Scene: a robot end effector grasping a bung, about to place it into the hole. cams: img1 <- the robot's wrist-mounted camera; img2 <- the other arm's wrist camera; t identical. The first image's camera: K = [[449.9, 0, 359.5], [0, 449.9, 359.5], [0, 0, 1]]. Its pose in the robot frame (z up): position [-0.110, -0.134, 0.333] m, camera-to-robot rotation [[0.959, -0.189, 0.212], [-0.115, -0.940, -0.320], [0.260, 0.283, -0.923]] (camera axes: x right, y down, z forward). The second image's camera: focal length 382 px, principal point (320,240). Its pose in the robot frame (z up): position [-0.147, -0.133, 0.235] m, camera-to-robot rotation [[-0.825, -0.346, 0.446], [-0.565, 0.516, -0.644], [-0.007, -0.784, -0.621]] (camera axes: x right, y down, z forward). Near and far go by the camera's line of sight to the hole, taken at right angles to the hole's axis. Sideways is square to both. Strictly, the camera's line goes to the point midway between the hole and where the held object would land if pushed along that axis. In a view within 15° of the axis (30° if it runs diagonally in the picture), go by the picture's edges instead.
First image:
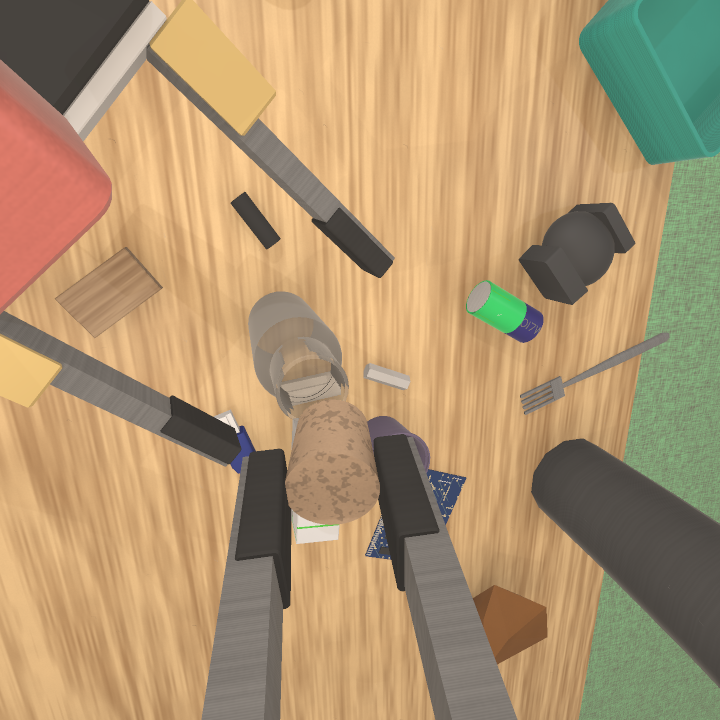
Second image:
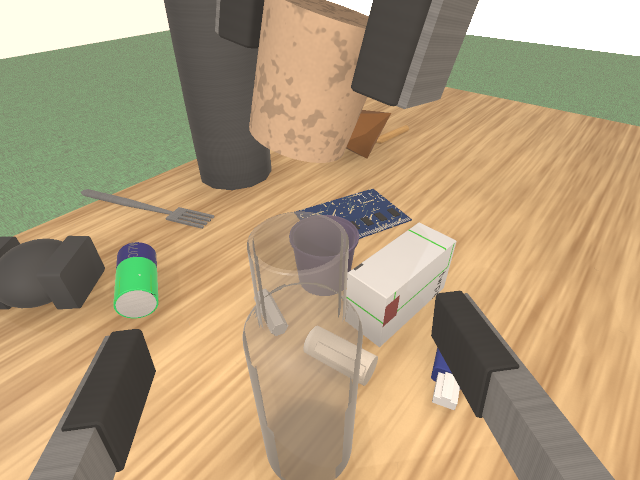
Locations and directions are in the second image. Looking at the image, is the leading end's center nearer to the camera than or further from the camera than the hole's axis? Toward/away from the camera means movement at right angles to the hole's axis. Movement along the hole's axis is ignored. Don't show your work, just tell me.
further
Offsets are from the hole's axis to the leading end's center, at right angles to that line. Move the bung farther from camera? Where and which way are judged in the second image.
No
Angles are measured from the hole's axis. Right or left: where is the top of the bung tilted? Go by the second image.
right
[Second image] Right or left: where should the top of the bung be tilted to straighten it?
left
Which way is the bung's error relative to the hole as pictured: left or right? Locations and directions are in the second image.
Right
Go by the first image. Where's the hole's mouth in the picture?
(313,390)
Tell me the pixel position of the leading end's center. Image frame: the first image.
(332,429)
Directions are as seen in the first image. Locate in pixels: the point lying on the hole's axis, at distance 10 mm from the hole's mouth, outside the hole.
(317,399)
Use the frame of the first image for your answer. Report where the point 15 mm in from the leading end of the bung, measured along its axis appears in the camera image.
(332,458)
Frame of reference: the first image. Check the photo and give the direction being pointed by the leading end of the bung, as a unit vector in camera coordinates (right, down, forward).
[-0.05, -0.48, 0.88]
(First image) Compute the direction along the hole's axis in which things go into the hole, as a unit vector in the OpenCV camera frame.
[-0.26, -0.28, 0.92]
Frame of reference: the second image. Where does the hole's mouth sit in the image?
(298,239)
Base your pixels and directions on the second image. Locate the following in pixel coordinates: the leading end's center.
(297,137)
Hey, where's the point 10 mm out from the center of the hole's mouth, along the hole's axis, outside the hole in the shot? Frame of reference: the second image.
(296,210)
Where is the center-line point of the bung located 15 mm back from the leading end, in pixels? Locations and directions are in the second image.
(313,76)
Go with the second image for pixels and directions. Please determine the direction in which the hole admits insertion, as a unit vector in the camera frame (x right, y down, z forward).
[0.01, 0.78, 0.62]
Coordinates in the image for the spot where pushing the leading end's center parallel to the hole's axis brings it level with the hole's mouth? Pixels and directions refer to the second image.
(302,231)
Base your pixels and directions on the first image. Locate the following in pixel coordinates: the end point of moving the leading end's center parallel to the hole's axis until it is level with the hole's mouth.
(317,398)
